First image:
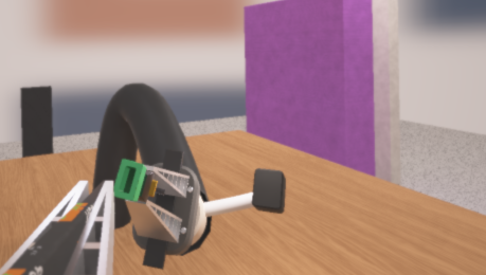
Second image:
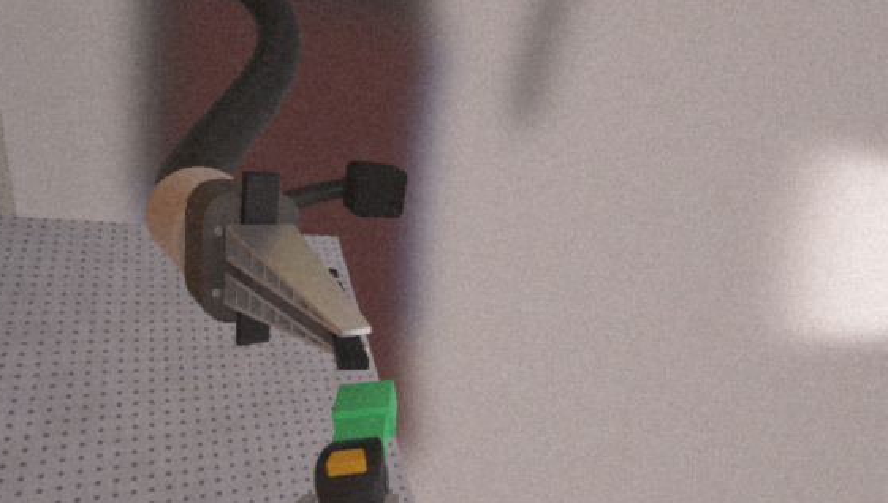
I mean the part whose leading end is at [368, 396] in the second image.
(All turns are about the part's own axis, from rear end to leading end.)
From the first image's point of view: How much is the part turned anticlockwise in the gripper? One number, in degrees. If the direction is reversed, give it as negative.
-4.0
